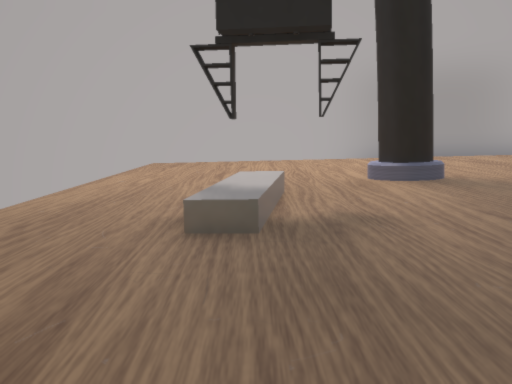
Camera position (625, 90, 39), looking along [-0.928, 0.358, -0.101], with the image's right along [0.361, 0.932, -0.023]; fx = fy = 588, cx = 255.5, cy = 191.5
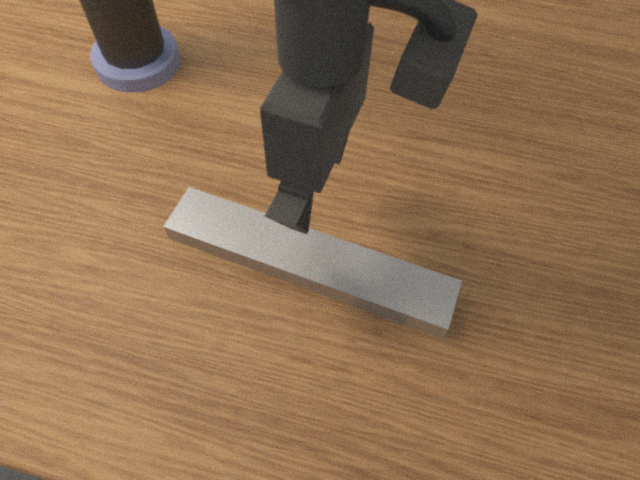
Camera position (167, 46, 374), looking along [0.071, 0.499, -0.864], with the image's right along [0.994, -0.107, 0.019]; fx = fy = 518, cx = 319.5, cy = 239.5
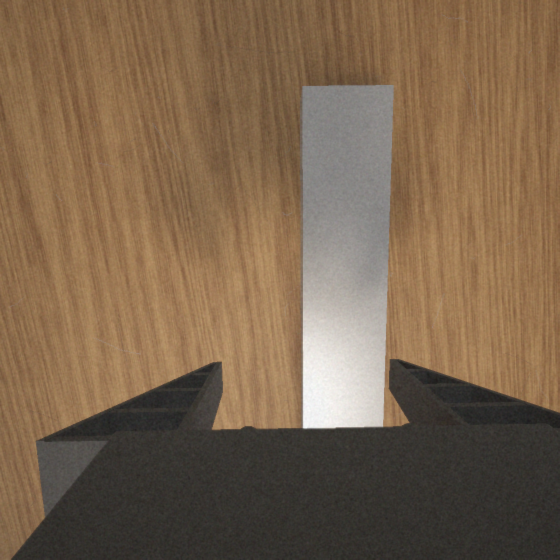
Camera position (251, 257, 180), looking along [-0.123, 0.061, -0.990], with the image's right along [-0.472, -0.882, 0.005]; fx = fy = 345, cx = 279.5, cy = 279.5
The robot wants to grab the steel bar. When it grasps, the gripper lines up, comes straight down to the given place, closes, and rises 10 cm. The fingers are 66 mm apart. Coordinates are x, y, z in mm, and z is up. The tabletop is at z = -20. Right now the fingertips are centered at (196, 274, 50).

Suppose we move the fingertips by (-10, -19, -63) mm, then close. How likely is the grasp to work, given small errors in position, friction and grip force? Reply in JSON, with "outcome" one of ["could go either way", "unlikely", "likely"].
{"outcome": "could go either way"}

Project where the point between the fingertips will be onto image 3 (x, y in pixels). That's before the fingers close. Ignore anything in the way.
(334, 330)
